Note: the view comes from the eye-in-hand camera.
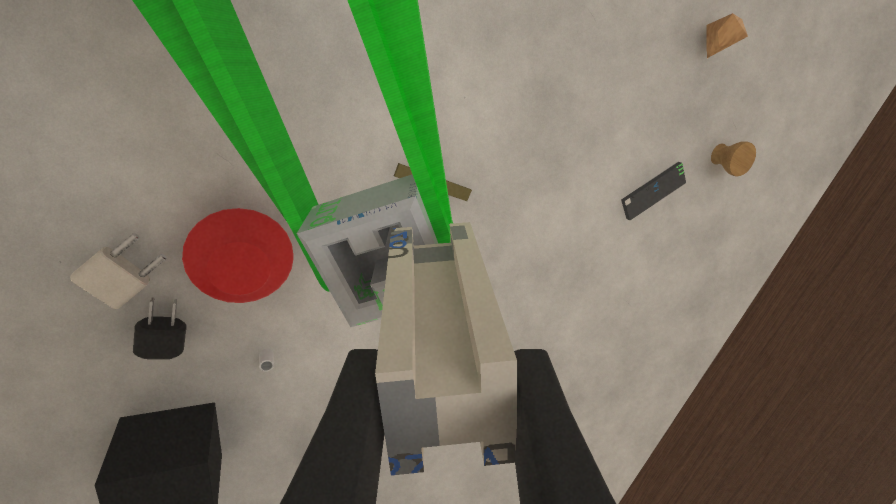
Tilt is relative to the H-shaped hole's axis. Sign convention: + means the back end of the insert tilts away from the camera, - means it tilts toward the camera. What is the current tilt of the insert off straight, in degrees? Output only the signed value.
-7
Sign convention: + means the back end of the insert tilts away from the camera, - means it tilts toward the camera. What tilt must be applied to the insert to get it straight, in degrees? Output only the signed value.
+7
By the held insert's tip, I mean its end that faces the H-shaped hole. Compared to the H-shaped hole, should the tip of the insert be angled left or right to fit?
Right.
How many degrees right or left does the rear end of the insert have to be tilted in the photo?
3° left.
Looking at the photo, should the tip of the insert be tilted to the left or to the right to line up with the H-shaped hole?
To the right.
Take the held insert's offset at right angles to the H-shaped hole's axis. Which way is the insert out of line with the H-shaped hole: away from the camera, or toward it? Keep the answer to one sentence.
It is out of line toward the camera.
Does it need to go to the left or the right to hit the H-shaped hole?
left
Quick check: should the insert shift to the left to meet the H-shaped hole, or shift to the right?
It should shift to the left.
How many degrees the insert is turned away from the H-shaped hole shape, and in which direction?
16° clockwise
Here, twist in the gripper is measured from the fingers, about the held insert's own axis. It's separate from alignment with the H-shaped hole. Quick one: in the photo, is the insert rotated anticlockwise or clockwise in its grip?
It's rotated anticlockwise in its grip.
